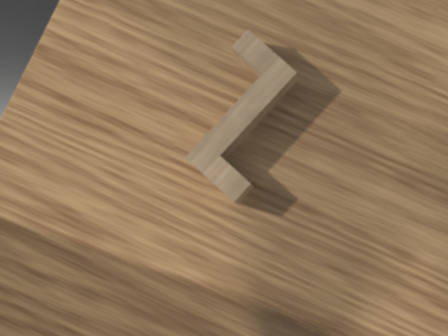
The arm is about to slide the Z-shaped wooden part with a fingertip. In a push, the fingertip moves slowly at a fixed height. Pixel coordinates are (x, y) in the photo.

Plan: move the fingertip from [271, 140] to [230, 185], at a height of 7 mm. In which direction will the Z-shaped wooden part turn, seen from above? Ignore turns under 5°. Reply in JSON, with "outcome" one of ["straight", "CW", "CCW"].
{"outcome": "CW"}
